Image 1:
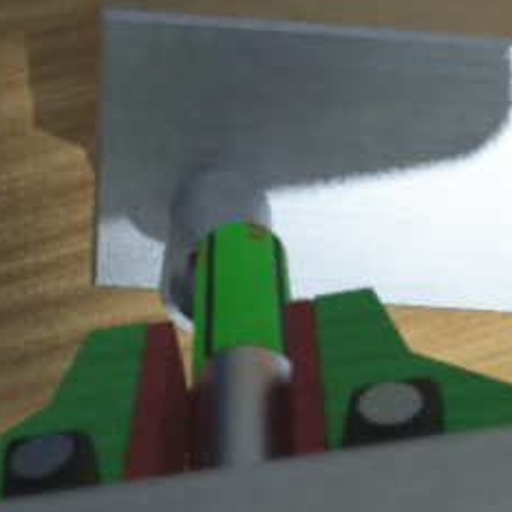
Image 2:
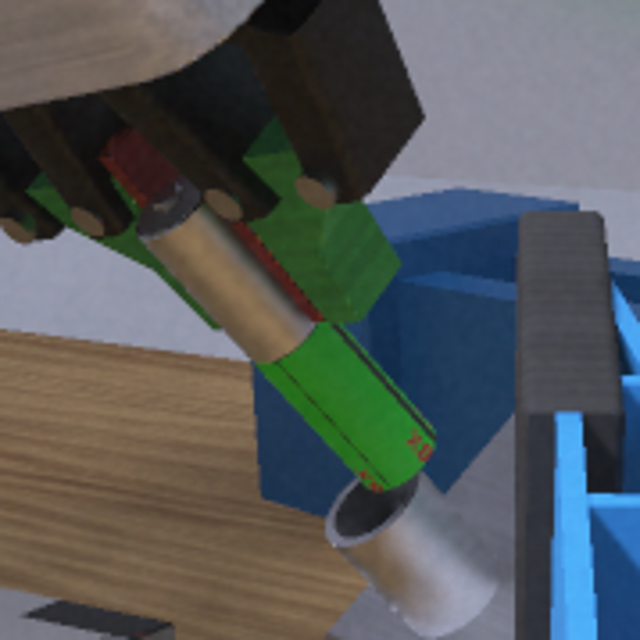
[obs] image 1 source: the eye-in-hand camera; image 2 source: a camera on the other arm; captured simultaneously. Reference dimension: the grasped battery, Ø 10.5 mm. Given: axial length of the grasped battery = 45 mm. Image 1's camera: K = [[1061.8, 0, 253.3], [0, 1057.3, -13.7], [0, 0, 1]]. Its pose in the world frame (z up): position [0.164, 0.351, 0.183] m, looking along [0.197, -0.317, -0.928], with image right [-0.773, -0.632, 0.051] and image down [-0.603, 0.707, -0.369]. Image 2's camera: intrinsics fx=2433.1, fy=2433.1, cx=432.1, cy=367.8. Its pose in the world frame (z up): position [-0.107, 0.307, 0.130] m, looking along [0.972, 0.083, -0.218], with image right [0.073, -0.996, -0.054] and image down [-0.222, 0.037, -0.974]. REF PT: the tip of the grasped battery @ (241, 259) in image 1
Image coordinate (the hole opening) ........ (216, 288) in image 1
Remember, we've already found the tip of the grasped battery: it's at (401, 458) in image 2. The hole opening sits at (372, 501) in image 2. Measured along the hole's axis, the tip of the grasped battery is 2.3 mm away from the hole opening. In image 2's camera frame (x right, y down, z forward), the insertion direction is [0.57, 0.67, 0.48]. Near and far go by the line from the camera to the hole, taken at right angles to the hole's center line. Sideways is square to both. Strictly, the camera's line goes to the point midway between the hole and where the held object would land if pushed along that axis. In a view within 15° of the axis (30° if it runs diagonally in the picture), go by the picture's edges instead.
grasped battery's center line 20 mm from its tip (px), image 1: (245, 370)
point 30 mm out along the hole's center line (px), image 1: (207, 469)
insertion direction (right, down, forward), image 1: [0.00, -0.28, 0.96]
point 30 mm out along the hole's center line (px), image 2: (218, 331)
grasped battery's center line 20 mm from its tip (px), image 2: (301, 347)
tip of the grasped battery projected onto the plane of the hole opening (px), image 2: (412, 471)
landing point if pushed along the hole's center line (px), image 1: (241, 249)
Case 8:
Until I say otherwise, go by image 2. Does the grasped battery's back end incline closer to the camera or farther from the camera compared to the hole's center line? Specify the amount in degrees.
1 degree closer
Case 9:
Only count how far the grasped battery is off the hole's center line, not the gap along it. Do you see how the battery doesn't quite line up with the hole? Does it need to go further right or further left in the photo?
It needs to go further left.
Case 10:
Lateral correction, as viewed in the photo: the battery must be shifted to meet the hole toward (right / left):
Left
